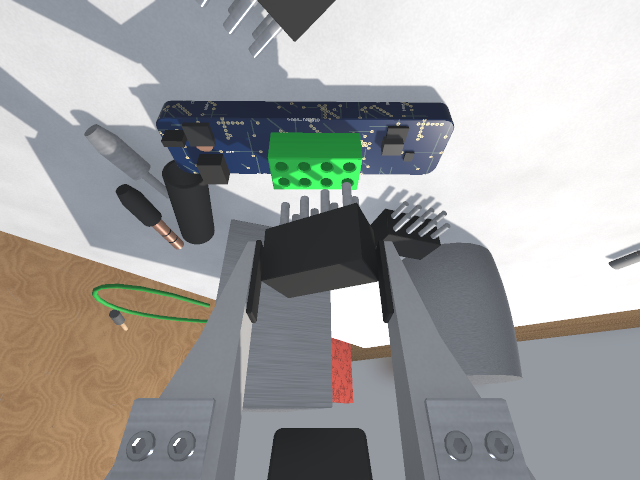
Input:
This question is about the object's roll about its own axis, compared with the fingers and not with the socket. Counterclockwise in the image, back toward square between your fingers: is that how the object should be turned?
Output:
No
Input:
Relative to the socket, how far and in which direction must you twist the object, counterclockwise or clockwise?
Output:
Twist it 25.9° clockwise.
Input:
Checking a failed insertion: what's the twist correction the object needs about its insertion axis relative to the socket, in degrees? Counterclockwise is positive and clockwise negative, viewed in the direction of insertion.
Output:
-25.9°
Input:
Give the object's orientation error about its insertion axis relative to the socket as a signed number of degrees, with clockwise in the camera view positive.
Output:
-25.9°
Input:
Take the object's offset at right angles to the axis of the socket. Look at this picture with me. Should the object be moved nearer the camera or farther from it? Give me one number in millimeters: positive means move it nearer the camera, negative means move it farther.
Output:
+5 mm
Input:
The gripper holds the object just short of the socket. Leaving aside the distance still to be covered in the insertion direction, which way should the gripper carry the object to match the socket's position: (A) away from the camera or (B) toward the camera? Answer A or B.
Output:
B
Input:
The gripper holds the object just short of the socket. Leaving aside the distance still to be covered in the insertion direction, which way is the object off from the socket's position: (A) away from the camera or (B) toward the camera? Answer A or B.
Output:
A
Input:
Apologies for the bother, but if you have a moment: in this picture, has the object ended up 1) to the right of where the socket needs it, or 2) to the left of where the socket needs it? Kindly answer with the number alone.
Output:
1
